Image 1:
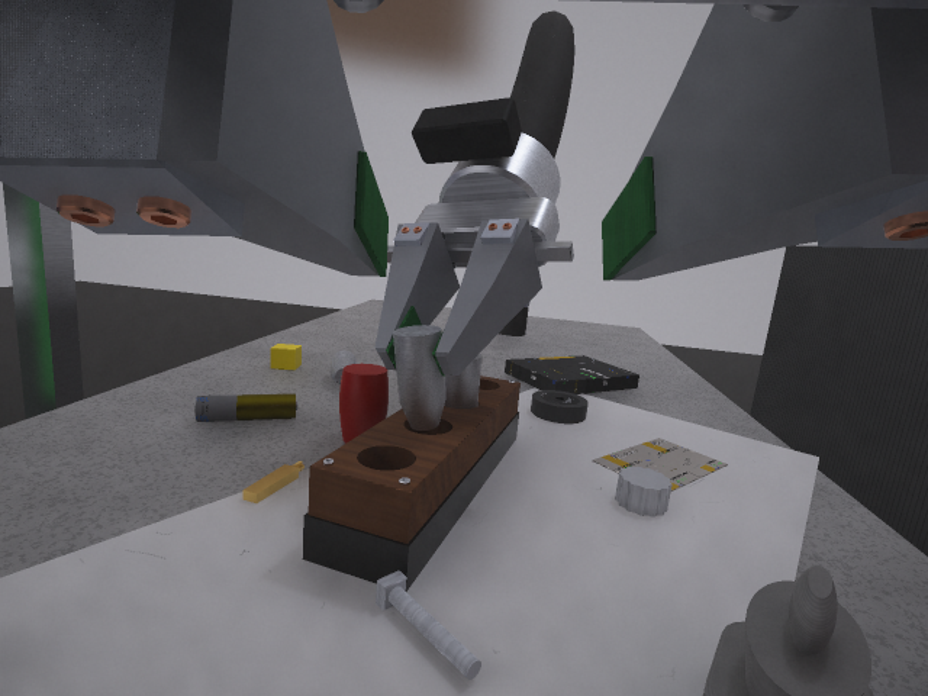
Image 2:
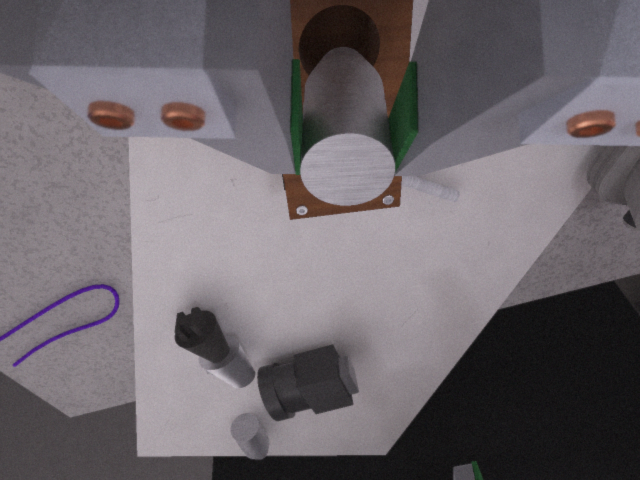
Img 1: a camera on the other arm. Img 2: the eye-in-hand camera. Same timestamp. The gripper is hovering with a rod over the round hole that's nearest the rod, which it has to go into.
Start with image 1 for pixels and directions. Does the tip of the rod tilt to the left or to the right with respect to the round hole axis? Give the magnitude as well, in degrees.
right, 8 degrees

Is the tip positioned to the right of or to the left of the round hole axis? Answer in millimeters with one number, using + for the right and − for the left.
-2

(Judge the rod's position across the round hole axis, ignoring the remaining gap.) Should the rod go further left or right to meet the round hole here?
right

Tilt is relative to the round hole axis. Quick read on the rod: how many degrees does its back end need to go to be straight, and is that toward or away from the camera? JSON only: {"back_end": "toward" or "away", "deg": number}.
{"back_end": "away", "deg": 2}

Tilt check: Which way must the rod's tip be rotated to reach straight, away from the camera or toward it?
The tip must be rotated 2° toward the camera.

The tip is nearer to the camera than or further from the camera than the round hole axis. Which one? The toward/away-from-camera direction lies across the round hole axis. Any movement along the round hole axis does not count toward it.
nearer

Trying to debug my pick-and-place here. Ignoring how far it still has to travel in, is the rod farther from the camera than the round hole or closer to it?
Closer
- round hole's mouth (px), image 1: (428, 425)
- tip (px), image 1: (424, 424)
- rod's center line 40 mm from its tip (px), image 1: (418, 350)
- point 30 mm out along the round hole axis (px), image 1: (432, 370)
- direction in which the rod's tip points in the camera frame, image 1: [0.05, 0.96, 0.26]
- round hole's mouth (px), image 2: (339, 48)
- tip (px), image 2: (342, 68)
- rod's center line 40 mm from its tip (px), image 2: (346, 147)
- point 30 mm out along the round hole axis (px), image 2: (354, 92)
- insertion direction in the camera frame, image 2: [-0.11, -0.69, 0.72]
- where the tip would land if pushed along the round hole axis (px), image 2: (341, 65)
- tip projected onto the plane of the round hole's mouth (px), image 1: (424, 428)
